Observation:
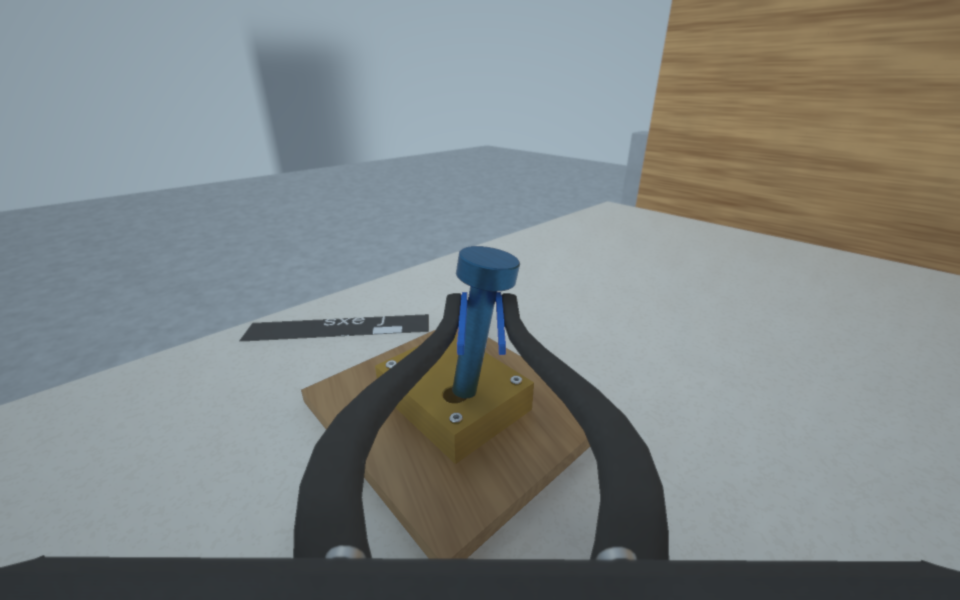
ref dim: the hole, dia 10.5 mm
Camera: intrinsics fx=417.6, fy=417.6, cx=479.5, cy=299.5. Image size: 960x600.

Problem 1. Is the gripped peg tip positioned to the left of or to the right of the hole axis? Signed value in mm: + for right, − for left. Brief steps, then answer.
Tip at (464, 390), hole at (455, 394)
Gap along the axis ≈ 2.0 mm
Pushed straight in, it lands at (464, 394)
Its miss has a component of 9.1 px right
Scale that way ≈ 2.4 px/mm
Offset = 9.1 / 2.4 = 3.8 mm
Answer: 3.8
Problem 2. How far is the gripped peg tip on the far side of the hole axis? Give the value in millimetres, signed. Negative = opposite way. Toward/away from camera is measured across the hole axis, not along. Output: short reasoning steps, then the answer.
Tip at (464, 390), hole at (455, 394)
Gap along the axis ≈ 2.0 mm
Pushed straight in, it lands at (464, 394)
Its miss has a component of 0.4 px to the near side
Scale that way ≈ 1.6 px/mm
Offset = 0.4 / 1.6 = 0.2 mm
Answer: -0.2
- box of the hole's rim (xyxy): [442, 386, 467, 402]
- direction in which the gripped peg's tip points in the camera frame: [-0.17, 0.89, 0.43]
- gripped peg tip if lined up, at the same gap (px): (455, 390)
